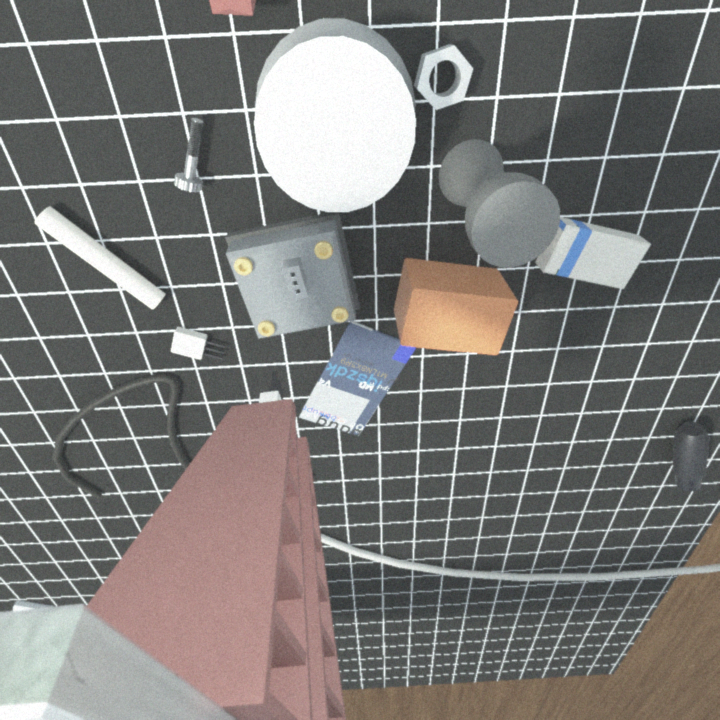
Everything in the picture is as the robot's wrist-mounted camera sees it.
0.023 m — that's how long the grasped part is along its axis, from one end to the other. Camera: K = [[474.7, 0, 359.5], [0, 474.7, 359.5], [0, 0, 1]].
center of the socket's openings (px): x=295, y=283
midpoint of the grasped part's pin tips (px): x=278, y=381
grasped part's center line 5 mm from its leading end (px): x=277, y=394
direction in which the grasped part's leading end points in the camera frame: [-0.04, -0.67, 0.75]
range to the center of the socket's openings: 18.0 cm
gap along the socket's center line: 5.85 cm
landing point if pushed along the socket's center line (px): x=294, y=283
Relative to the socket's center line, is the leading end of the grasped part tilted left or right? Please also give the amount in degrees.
left, 1°
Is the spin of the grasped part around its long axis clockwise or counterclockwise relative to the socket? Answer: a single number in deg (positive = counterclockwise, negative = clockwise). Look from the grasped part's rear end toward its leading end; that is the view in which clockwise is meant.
-2
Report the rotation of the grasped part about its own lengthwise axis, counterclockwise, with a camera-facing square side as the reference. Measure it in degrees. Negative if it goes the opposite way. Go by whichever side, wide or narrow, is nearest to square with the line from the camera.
20
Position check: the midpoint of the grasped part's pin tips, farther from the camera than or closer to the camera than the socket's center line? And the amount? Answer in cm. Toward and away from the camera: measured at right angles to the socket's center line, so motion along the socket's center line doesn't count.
farther, 0.01 cm
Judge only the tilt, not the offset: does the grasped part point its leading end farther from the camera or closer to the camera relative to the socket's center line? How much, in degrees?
closer, 6°
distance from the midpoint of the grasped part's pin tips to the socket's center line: 0.02 cm
